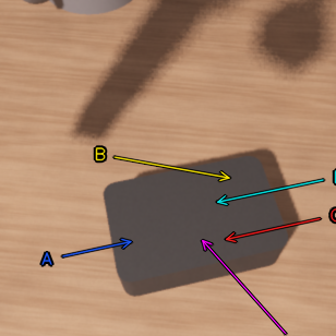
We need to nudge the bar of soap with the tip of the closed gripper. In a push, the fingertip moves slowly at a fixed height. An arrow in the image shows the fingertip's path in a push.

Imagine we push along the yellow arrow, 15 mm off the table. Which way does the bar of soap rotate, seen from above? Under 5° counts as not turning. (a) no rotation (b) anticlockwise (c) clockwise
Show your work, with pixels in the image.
The push goes from [114, 157] to [229, 177].
In the image, it goes mostly right.
The center of mass is at [193, 224].
The push's line passes above the center of mass.
Pushing right, above the center of mass, turns it clockwise.
Answer: c
